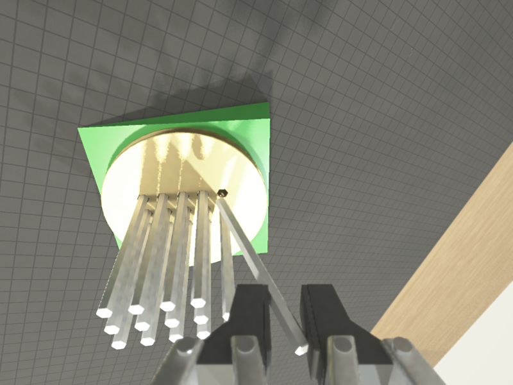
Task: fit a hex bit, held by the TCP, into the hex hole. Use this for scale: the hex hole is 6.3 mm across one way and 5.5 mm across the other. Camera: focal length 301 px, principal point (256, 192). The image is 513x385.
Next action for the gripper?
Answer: Tilt the hex bit's rear end 16.6 deg to the left and 2.4 deg toward the viewer, pivoting on its tip. Shift the hex bit 1.2 mm to the right and 8.9 mm away from the viewer. Then guide it straight in.

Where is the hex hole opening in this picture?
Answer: (222, 193)

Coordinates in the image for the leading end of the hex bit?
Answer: (220, 201)

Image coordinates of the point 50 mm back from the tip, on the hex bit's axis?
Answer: (264, 279)

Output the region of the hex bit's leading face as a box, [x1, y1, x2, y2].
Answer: [215, 197, 225, 205]

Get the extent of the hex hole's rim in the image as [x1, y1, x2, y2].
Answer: [217, 189, 227, 197]

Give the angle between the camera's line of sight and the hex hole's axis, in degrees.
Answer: 32.9 deg

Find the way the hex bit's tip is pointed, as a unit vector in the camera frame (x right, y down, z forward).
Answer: [-0.40, -0.54, 0.74]

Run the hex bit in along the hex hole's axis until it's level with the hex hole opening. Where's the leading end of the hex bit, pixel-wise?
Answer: (219, 179)

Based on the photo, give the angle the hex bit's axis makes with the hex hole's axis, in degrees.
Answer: 16.8 deg
